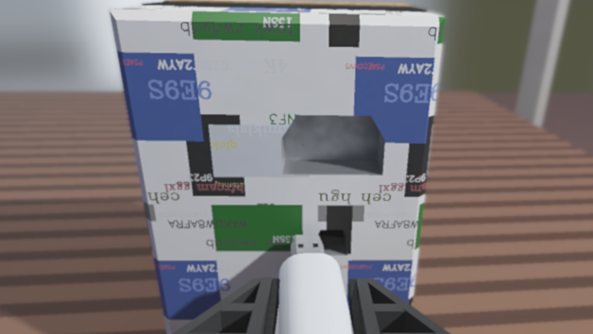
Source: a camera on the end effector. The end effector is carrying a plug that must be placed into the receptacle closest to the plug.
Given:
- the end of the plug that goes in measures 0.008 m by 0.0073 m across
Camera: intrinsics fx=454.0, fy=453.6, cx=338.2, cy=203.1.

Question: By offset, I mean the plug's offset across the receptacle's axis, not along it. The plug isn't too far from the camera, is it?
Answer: No, it isn't.

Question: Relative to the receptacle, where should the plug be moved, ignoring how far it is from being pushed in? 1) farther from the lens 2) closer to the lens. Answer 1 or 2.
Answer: 1

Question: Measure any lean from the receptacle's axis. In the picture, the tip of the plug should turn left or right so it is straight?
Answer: right

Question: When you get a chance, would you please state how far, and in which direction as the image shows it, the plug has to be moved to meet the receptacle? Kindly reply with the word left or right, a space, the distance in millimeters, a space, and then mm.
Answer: right 6.3 mm
